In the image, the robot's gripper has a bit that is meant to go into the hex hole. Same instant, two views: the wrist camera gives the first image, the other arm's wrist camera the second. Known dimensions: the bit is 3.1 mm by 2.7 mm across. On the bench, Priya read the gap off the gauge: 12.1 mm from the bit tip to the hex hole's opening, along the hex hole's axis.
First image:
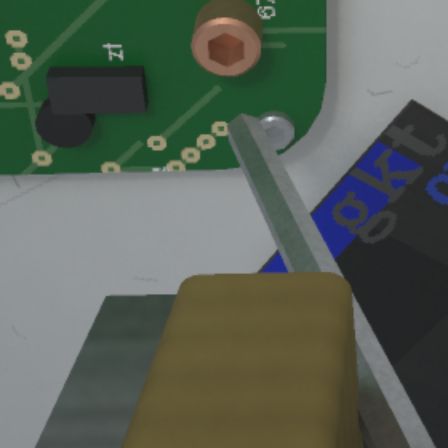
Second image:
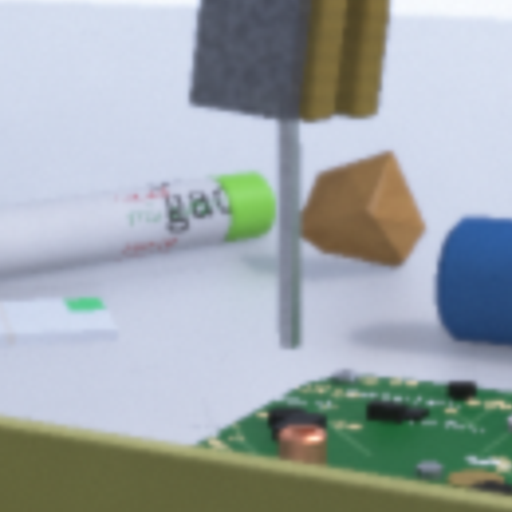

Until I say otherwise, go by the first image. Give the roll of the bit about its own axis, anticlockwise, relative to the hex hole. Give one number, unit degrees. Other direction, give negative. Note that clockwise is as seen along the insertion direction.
+4

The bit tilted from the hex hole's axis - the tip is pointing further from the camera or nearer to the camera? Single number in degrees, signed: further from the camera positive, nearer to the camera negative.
+10

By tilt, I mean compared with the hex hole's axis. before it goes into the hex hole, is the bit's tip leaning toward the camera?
no

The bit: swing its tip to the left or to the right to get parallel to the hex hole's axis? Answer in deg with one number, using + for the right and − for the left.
+14

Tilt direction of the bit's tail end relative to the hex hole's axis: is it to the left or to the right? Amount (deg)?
right, 14°

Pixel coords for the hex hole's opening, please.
x=226, y=50

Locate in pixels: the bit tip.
x=243, y=128

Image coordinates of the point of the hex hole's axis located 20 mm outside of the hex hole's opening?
x=208, y=180

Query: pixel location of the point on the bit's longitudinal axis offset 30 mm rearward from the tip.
x=356, y=357

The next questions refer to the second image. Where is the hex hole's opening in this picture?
x=302, y=431

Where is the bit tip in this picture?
x=289, y=345

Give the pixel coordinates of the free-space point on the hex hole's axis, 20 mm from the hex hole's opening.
x=300, y=282

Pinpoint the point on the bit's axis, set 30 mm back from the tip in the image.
x=288, y=131

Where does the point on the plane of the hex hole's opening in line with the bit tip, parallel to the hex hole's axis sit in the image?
x=290, y=435

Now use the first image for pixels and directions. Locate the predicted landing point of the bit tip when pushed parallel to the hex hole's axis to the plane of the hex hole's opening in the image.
x=249, y=56
